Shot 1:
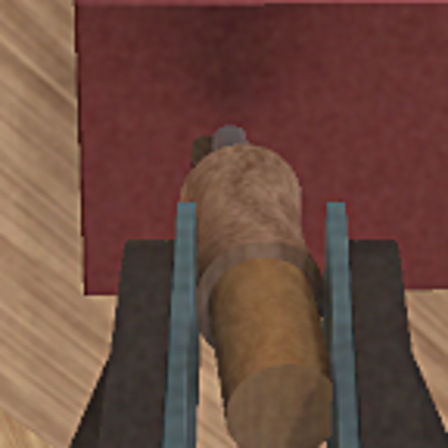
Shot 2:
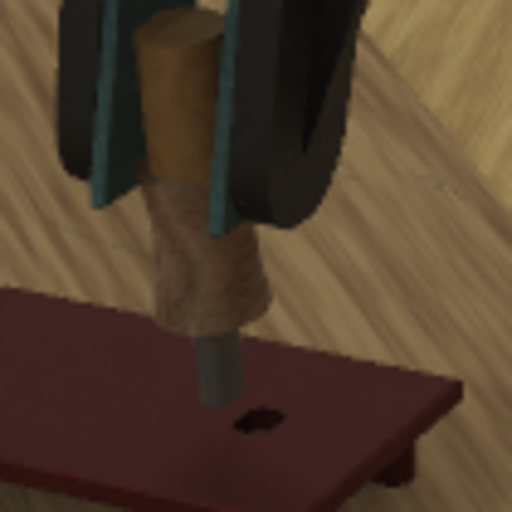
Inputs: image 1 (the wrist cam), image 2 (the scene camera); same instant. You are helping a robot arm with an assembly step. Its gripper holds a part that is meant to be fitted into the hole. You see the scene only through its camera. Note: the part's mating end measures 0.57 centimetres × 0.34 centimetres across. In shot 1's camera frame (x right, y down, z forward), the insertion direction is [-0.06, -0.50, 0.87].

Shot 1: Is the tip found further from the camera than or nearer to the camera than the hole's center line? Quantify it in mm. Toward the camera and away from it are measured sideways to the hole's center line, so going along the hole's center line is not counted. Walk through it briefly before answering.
Shot 1: tip at (229, 148), hole at (210, 159)
Shot 2: tip at (223, 395), hole at (258, 421)
Let g be the gap along the axis, d the offset away from shot 1's camera, and s the offset to the right in shot 1
s ≈ 2.0 mm
In shot 1 it looks -1.0 mm out along the axis: 0.59 g + 0.8 d - 0.01 s = -1.0
In shot 2 it looks 2.7 mm out along the axis: 0.91 g + 0.38 d + 0.17 s = 2.7
Solving: g = 4.5 mm, d = -4.5 mm
So: nearer, 4.5 mm

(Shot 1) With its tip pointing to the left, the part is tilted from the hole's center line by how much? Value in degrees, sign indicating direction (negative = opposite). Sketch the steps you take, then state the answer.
Tip at (229, 148)
30 mm back along its center line: (265, 326)
If it were straight, that would be at (243, 350)
The difference has a component of 23.3 px to the right
At about 11.42 px/mm, that's 23.3 / 11.42 = 2.0 mm
Its tail end leans asin(2.0 / 30) = 4° that way, so its tip points to the left
So: 4

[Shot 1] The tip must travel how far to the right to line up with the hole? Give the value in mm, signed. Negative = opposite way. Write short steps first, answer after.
Tip at (229, 148), hole at (210, 159)
Gap along the axis ≈ 4.5 mm
Pushed straight in, it lands at (227, 124)
Its miss has a component of 18.7 px to the right
Scale that way ≈ 9.34 px/mm
Offset = 18.7 / 9.34 = 2.0 mm
So: -2.0

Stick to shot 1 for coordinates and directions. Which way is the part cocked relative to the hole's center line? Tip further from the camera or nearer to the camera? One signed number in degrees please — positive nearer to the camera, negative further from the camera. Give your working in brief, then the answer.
If it were straight, the part would be seen about 36° from end-on
It's seen about 32° from end-on
Its tail end leans 36 - 32 = 4° nearer to the camera, so its tip points further from the camera
So: -4
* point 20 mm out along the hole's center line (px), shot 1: (217, 282)
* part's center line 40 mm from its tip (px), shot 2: (182, 39)
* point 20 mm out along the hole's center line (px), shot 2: (257, 243)
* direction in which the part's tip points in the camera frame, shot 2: [0.11, 0.91, 0.41]
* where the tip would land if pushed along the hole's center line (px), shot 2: (223, 434)

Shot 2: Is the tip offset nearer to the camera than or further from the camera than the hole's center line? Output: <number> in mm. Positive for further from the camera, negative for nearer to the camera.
-3.3

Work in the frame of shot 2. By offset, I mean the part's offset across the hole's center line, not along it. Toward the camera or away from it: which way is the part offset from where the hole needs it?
Toward
